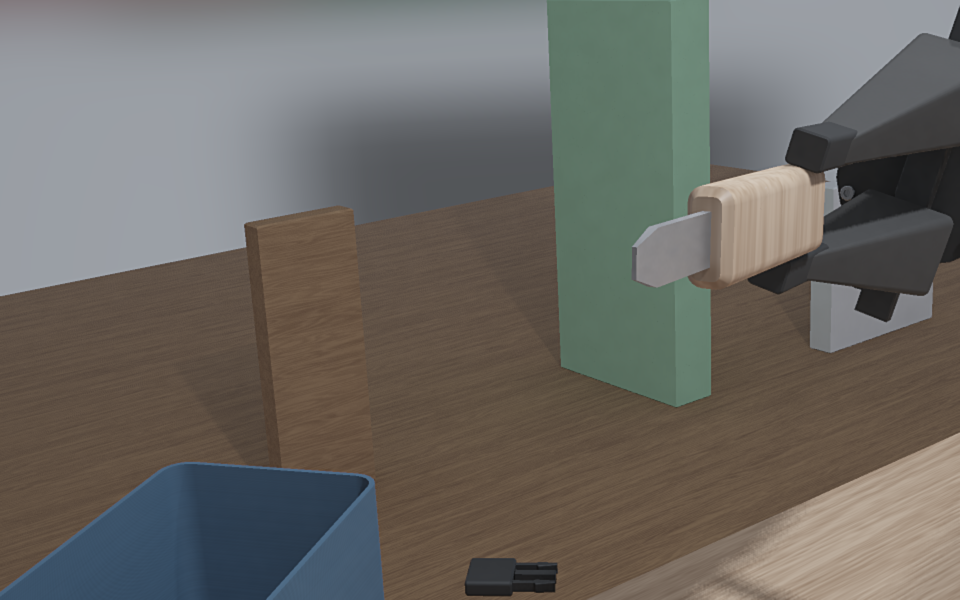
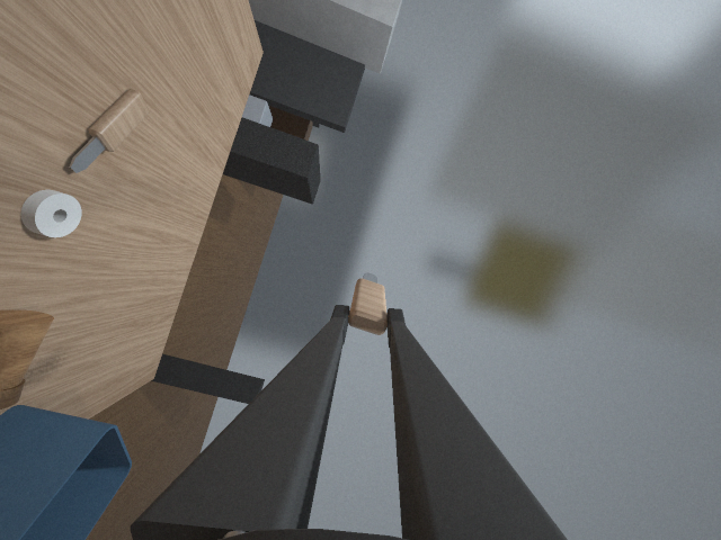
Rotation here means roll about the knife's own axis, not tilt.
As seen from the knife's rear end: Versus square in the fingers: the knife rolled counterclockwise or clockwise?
clockwise
